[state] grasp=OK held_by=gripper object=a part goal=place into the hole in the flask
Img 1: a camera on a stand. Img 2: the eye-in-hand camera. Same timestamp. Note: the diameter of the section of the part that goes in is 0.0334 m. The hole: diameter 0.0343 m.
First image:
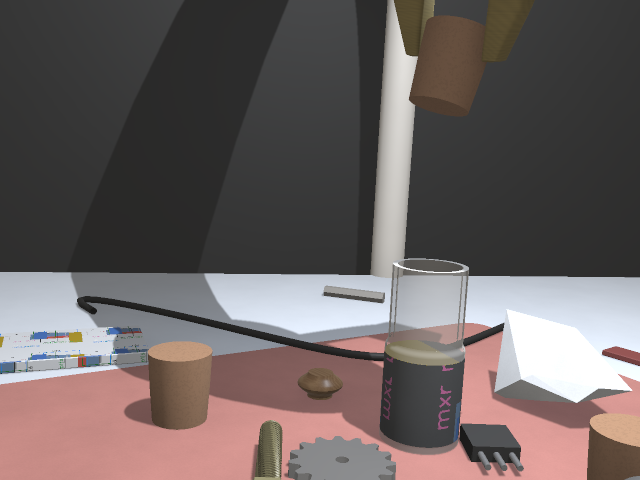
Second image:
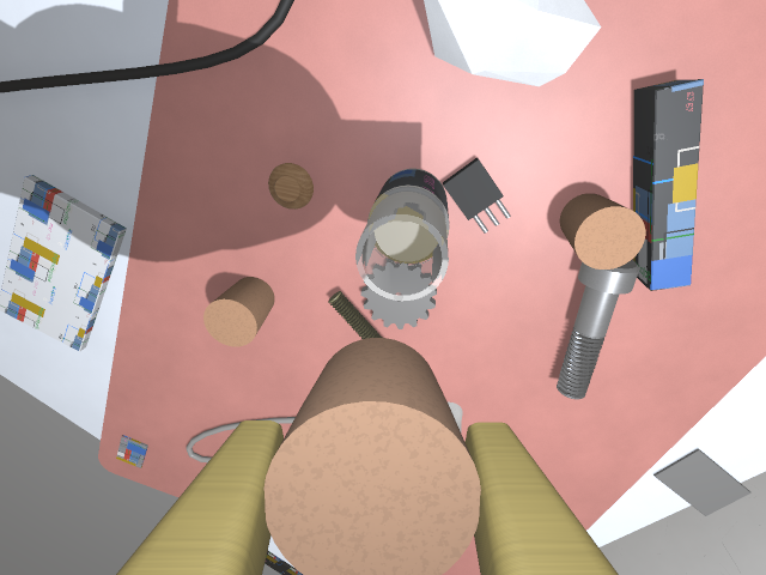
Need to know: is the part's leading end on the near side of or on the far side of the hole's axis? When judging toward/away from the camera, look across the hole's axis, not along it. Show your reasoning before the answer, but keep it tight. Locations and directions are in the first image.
The first image: leading end at [438, 106], hole at [430, 265]
The second image: leading end at [377, 395], hole at [401, 259]
Let g be the gap along the axis, d the offset away from the first image's camera, and s the offset to the right in the first image
s ≈ -1.9 mm
In the first image it looks 80.3 mm out along the axis: 0.98 g + 0.18 d = 80.3
In the second image it looks 35.1 mm out along the axis: 0.38 g - 0.75 d - 0.55 s = 35.1
Solving: g = 82.6 mm, d = -3.6 mm
=> Near side
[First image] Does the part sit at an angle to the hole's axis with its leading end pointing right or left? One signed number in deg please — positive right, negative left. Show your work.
Leading end at [438, 106]
30 mm back along its center line: [454, 49]
If it were straight, that would be at [442, 44]
The difference has a component of 12.7 px right
At about 2.03 px/mm, that's 12.7 / 2.03 = 6.3 mm
Its tail end leans asin(6.3 / 30) = 12° that way, so its leading end points left
=> -12
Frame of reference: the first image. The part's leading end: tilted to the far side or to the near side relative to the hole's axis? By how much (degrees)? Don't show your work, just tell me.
Near side, 11°
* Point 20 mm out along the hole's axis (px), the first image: [433, 227]
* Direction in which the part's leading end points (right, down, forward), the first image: [-0.28, 0.96, 0.01]
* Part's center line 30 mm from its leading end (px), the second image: [374, 467]
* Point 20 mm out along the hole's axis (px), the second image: [397, 278]
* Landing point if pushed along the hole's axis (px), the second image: [401, 268]
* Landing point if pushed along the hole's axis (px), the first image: [426, 266]
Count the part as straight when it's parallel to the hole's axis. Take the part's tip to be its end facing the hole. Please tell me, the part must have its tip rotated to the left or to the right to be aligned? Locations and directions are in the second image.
To the right.
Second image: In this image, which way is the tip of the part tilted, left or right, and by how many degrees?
Left, 3 degrees
